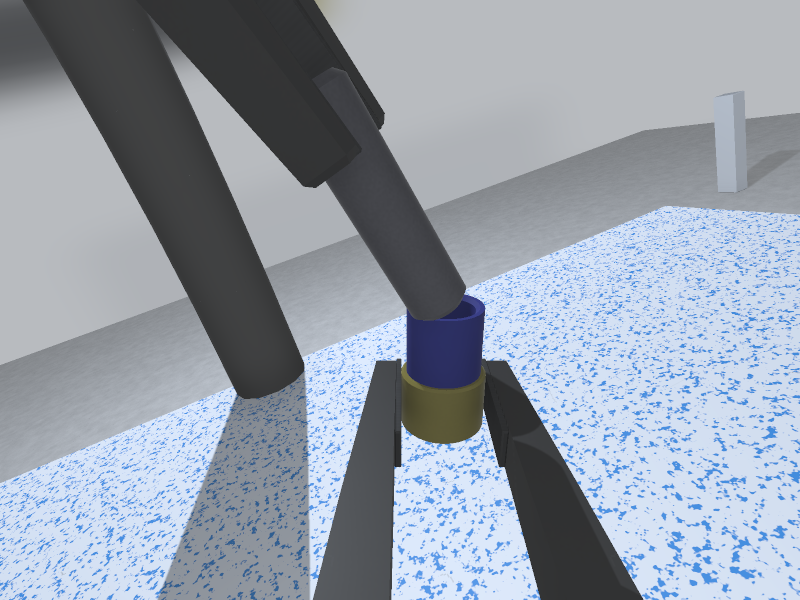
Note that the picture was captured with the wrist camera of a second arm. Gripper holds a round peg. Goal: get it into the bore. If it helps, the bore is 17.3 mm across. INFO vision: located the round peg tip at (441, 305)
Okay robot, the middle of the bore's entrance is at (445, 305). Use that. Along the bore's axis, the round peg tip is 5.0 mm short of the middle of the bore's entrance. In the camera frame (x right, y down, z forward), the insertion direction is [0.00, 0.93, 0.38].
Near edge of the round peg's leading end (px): (442, 317)
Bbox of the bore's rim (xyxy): [415, 294, 476, 317]
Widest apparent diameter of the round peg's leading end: 46 px
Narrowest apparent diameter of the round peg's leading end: 21 px
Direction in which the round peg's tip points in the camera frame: [0.49, 0.76, 0.42]
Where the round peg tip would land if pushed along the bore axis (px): (441, 323)
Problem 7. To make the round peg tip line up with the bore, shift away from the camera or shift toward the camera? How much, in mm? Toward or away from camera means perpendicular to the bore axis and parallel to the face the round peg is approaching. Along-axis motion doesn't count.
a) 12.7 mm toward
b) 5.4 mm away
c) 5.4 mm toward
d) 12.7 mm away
d
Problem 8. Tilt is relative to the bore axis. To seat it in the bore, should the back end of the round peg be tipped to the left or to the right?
right
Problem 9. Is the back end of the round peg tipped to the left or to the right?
left
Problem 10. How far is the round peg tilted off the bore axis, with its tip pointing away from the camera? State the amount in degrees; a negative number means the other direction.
9.8
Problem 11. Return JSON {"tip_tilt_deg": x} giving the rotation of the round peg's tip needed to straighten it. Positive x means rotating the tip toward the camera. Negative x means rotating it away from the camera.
{"tip_tilt_deg": 9.8}
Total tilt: 30.2 degrees
